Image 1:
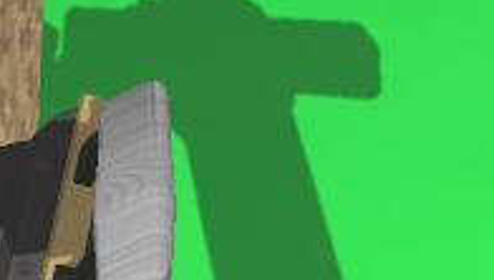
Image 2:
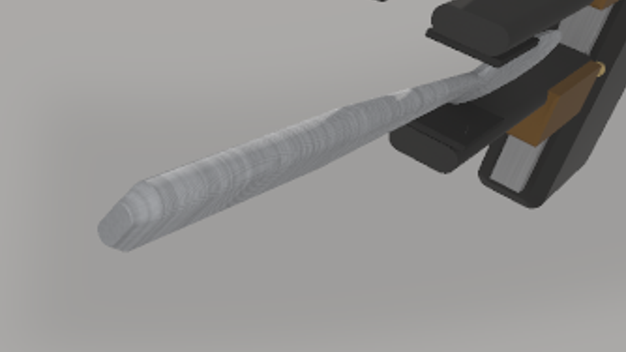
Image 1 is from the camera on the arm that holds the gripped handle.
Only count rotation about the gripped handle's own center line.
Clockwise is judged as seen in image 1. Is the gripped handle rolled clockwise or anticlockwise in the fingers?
anticlockwise
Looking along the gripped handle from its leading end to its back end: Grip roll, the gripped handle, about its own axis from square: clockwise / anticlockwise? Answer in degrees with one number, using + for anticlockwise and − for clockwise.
-28
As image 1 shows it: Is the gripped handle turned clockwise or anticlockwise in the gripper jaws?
anticlockwise
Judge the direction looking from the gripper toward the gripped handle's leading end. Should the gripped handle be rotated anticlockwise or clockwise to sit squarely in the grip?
clockwise
